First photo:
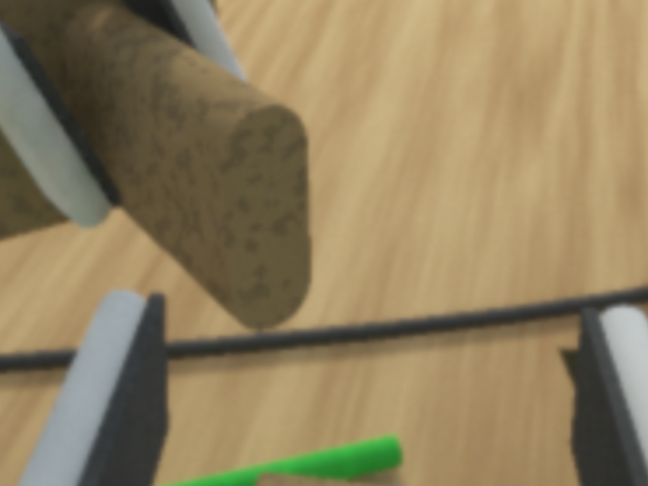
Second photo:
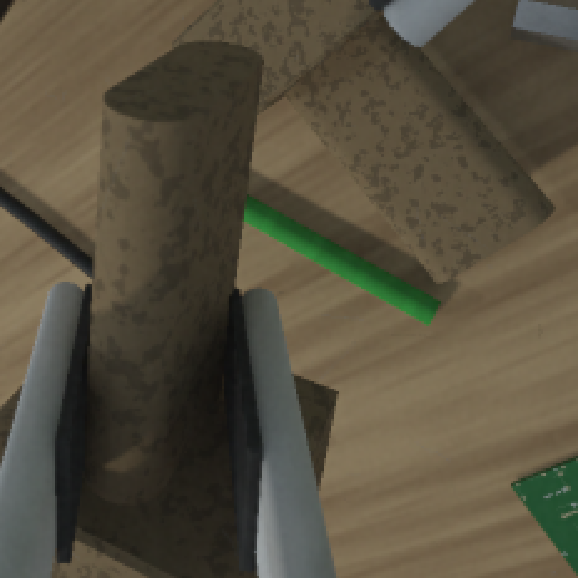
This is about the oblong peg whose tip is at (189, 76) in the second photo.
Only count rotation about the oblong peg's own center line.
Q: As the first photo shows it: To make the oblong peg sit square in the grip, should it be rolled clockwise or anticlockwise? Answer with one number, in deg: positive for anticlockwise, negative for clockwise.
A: +25
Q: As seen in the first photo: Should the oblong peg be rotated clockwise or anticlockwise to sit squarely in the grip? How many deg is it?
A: 25° anticlockwise
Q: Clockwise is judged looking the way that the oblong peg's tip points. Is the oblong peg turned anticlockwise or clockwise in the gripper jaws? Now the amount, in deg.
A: 25° anticlockwise
